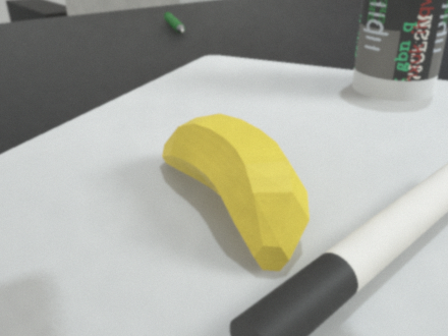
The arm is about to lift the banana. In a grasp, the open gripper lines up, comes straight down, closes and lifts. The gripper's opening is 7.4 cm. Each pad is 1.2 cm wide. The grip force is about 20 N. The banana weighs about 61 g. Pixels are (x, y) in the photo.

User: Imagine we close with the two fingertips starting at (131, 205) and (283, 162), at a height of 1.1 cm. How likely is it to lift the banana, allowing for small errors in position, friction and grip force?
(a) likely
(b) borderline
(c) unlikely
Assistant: a
